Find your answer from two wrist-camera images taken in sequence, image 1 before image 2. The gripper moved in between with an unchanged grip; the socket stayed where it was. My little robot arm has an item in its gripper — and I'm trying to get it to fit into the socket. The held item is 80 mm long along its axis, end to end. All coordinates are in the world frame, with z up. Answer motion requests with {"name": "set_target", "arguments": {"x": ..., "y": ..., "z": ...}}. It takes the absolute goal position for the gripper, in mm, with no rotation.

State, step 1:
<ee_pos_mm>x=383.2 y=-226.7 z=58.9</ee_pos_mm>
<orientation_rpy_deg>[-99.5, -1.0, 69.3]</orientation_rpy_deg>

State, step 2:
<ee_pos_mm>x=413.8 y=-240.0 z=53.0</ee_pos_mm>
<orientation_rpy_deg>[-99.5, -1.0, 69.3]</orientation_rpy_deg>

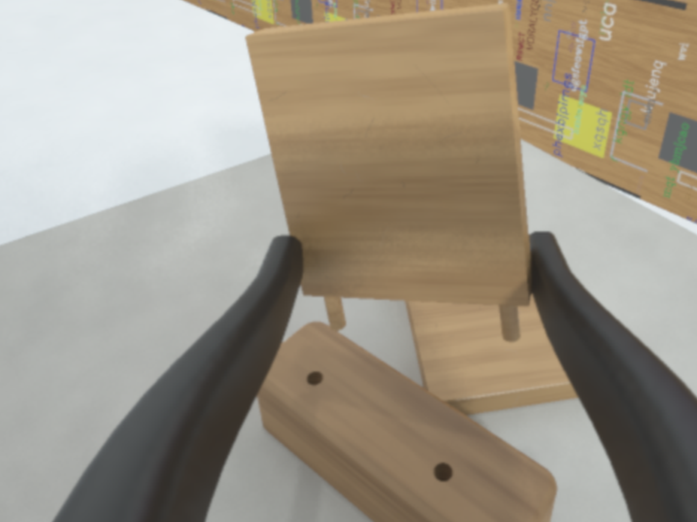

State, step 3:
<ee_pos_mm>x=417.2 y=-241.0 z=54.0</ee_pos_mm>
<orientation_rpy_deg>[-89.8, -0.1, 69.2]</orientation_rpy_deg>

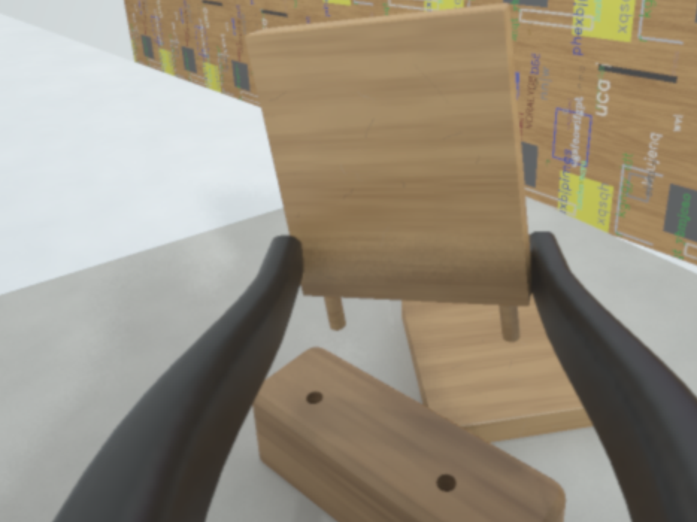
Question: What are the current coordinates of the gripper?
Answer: x=417.2 y=-241.0 z=54.0

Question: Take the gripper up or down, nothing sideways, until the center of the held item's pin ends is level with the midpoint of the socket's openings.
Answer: {"name": "set_target", "arguments": {"x": 417.2, "y": -241.0, "z": 23.8}}

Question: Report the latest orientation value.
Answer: [-89.8, -0.1, 69.2]

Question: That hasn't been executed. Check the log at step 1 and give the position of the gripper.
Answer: x=383.2 y=-226.7 z=58.9
